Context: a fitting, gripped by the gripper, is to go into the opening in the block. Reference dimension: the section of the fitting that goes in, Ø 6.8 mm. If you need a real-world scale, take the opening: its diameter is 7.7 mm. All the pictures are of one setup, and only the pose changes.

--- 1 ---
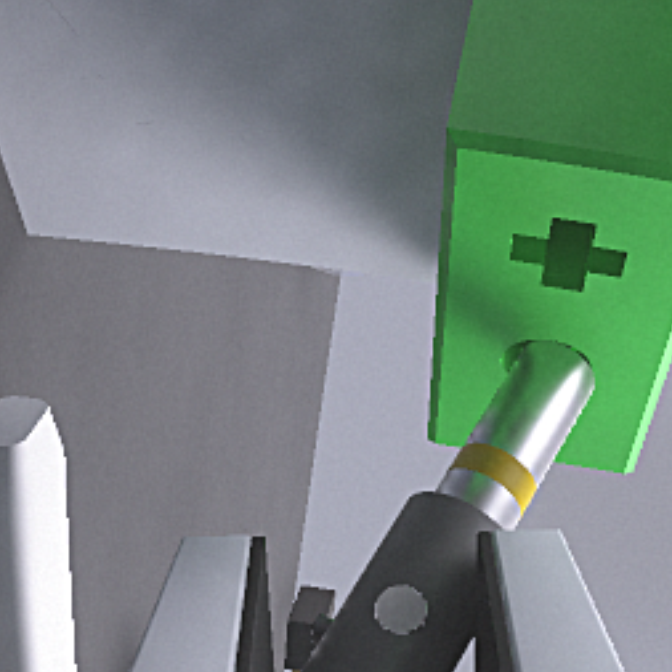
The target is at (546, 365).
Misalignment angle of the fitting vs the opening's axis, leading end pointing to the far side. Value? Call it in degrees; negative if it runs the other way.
4

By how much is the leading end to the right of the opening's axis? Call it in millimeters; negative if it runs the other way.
1

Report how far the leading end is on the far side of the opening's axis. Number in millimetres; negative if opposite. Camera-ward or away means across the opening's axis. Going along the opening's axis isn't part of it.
-2

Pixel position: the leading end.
(559, 367)

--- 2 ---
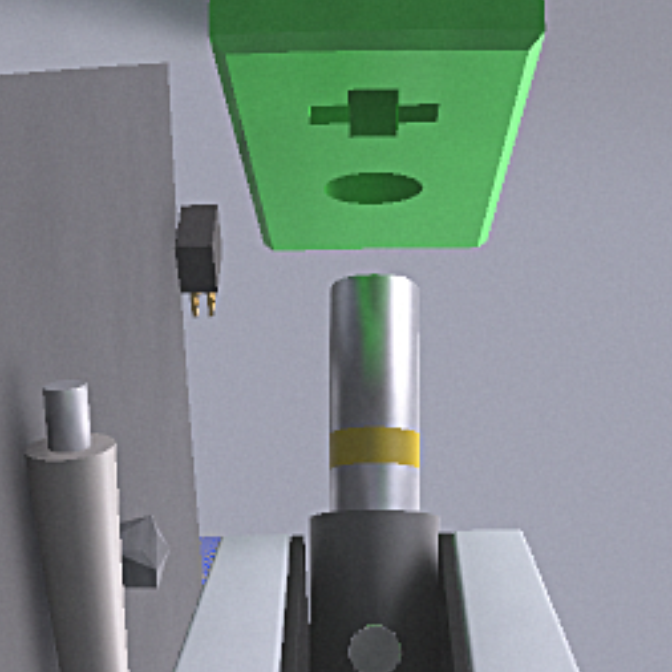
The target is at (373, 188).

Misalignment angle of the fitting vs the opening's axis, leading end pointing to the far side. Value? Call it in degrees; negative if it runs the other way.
1

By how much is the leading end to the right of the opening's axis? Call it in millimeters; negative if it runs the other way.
0

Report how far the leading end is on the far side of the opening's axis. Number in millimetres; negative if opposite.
0

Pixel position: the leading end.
(374, 286)

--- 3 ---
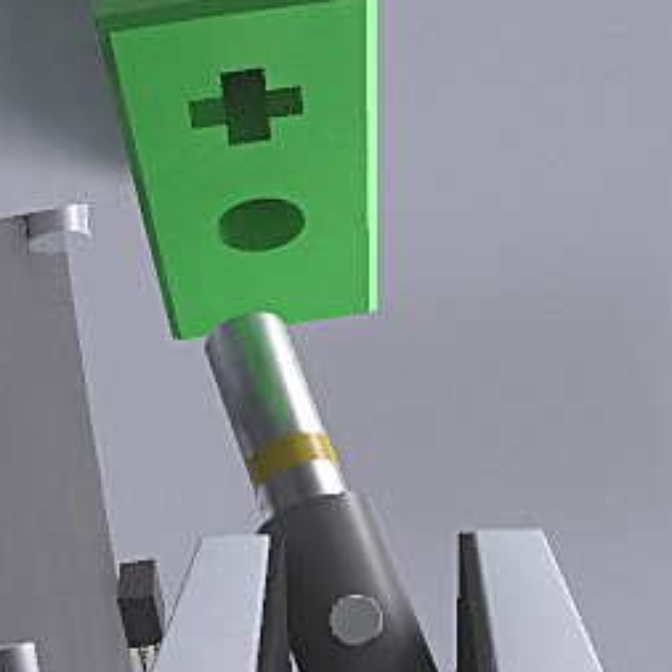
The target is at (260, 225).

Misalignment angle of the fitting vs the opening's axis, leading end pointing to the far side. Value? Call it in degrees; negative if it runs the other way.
-1

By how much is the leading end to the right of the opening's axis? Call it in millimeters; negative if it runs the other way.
-3

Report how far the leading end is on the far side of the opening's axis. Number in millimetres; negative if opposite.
0

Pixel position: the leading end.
(243, 335)

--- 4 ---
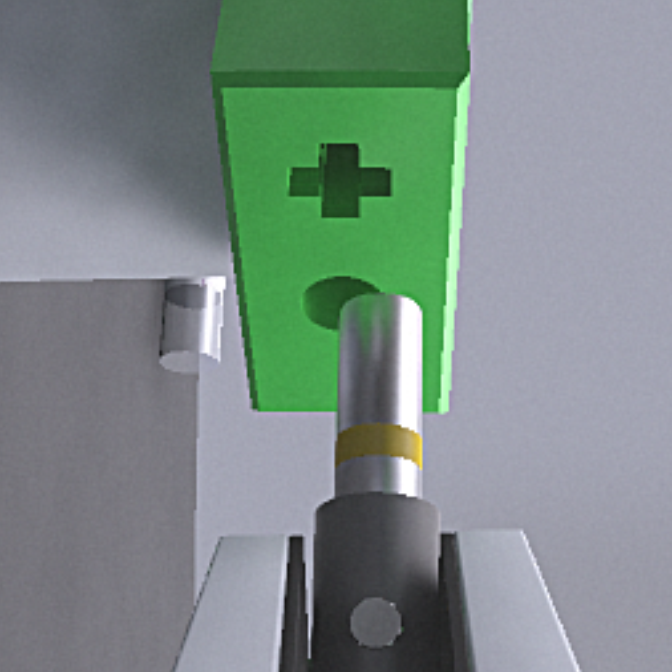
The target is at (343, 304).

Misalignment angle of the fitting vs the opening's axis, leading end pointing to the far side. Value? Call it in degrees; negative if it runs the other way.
-11

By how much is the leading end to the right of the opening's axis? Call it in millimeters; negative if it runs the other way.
3

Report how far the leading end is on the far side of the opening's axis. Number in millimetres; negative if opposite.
-10

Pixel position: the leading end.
(381, 312)

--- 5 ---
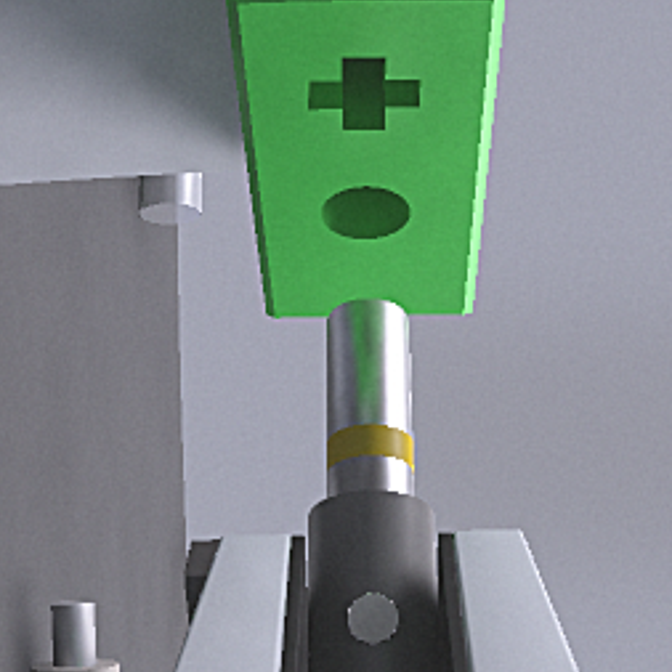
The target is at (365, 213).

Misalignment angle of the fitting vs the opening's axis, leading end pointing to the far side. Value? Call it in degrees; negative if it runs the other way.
0

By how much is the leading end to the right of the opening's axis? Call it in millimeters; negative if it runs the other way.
0

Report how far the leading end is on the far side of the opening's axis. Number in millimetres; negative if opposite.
0

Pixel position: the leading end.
(367, 319)

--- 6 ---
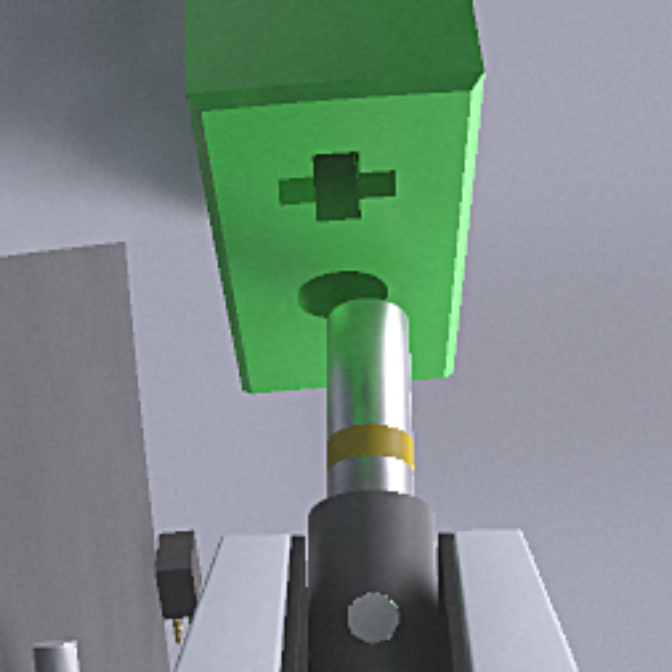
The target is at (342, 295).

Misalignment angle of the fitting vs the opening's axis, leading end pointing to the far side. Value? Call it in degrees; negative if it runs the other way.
3

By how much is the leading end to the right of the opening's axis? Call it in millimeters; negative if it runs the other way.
2

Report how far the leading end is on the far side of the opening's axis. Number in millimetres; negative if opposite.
0

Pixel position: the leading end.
(367, 319)

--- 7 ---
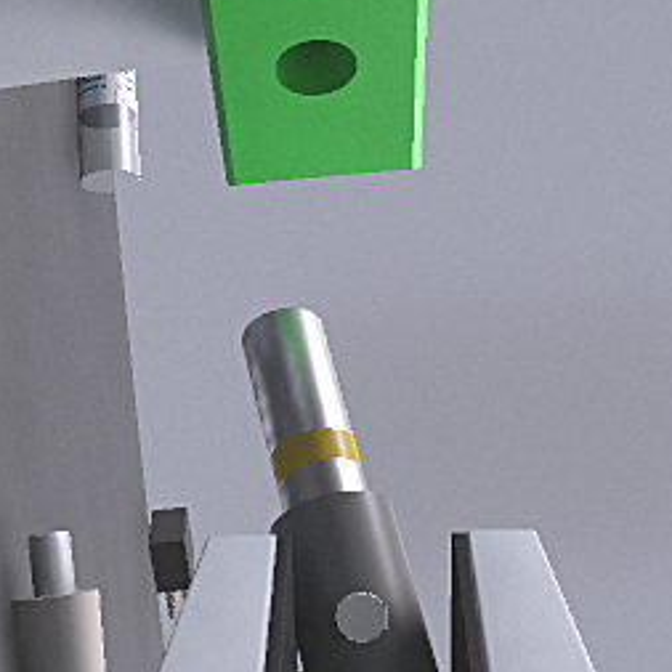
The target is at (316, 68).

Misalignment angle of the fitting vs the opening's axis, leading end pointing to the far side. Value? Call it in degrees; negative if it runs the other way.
0

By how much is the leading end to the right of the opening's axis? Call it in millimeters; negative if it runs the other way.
-5

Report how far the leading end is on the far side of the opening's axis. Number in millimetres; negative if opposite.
1

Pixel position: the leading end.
(280, 330)

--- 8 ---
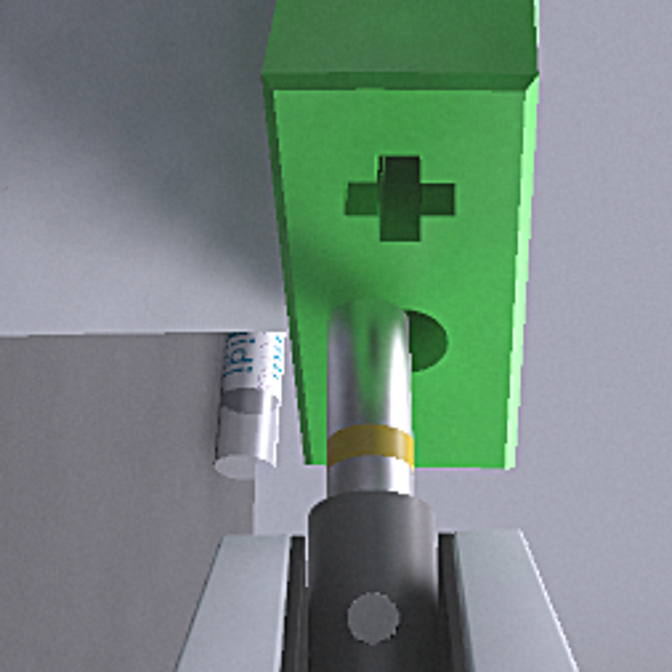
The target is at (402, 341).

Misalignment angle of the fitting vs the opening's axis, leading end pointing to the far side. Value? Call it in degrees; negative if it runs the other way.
-14

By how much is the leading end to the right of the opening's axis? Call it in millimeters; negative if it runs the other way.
-3

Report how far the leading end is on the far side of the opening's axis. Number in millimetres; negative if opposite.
-4

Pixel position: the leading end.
(367, 319)
